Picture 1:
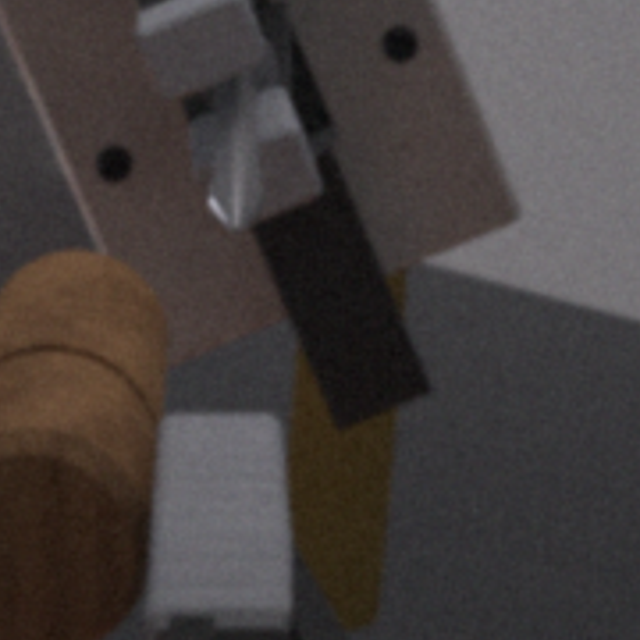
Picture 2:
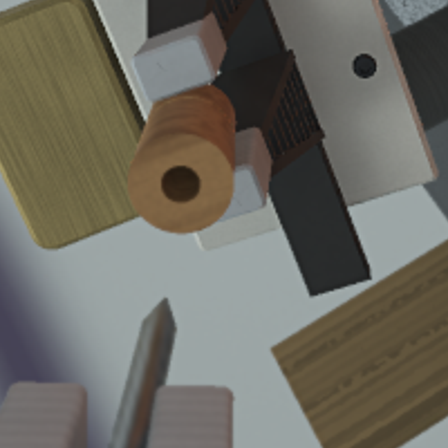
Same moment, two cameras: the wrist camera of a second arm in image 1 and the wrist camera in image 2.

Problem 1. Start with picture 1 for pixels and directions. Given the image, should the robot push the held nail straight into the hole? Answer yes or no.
No. Tilt the held nail's rear end 3 degrees away from the camera, pivoting on its tip. Move the held nail 10 mm left and 7 mm away from the camera. Then slide it straight in.
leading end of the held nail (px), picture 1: x=235, y=231
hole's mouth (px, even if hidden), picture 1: x=77, y=339
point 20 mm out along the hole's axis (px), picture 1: x=101, y=231
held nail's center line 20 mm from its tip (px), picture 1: x=235, y=133
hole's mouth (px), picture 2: x=180, y=184
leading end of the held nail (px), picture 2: x=165, y=299
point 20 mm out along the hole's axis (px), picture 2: x=165, y=267
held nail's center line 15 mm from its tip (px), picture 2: x=145, y=384
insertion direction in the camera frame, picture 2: [0.00, -0.22, 0.98]
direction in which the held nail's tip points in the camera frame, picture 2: [0.03, -0.25, 0.97]
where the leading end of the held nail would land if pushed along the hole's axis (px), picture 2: x=168, y=281
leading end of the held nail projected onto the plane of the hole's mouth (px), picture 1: x=237, y=254
